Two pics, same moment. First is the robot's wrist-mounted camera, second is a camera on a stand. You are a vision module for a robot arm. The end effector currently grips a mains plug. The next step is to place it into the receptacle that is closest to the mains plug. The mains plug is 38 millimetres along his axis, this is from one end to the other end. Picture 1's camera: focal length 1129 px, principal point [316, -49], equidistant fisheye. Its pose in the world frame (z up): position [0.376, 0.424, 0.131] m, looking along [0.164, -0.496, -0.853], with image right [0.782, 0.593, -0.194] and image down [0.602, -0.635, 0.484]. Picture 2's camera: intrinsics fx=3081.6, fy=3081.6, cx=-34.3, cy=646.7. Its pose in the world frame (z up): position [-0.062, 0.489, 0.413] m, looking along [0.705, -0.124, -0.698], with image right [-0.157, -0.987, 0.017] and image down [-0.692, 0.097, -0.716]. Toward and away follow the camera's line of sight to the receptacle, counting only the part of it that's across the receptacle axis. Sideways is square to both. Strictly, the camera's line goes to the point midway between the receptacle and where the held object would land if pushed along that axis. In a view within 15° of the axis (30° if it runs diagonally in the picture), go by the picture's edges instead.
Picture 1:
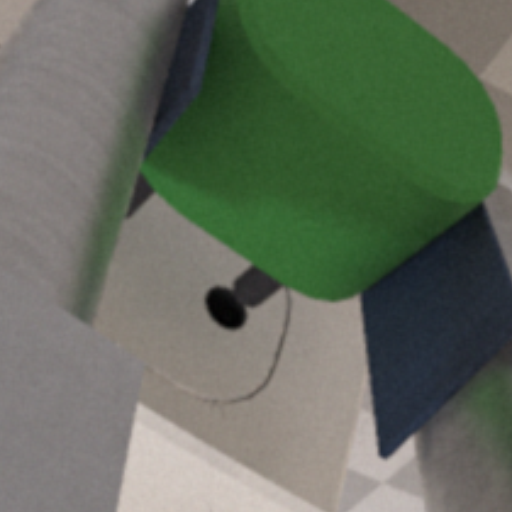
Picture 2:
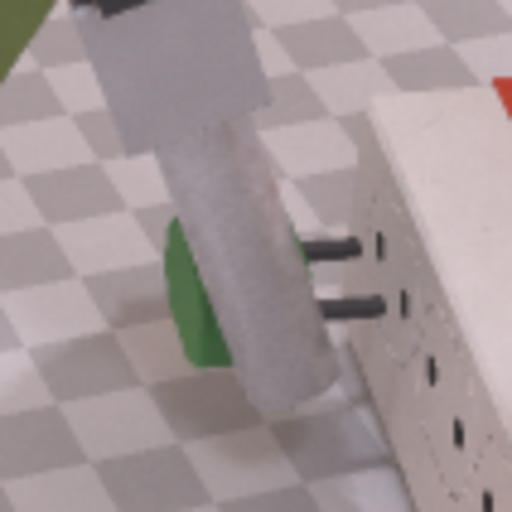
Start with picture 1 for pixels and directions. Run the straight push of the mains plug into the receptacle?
Yes. It's lined up and straight, so slide it straight in.

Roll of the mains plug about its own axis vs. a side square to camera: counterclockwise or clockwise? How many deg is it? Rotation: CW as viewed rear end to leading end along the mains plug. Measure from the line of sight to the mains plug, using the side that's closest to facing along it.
18.5 deg counterclockwise
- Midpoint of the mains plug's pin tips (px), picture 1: [181, 250]
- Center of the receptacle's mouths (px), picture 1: [163, 265]
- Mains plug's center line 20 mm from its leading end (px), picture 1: [277, 163]
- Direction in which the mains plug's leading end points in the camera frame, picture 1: [-0.59, 0.63, 0.50]
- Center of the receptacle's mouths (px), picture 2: [392, 275]
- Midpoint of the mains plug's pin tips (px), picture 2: [371, 276]
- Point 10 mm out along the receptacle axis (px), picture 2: [342, 279]
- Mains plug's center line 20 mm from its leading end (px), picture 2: [272, 284]
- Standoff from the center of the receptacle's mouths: 4 mm
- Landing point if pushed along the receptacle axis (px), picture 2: [392, 274]
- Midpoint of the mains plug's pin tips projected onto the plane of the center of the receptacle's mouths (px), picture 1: [163, 267]

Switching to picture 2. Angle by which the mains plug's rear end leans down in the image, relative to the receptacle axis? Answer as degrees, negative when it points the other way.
-0.2

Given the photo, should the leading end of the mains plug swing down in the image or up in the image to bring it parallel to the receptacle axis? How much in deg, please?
0.2 deg up
